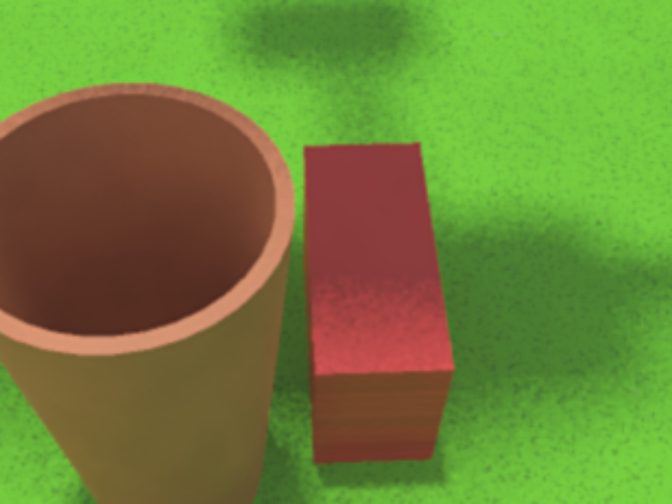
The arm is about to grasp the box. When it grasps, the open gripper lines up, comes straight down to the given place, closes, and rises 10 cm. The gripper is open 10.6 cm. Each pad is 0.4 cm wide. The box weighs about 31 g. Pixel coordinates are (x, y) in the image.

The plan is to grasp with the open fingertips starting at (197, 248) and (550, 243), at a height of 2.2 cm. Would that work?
Yes
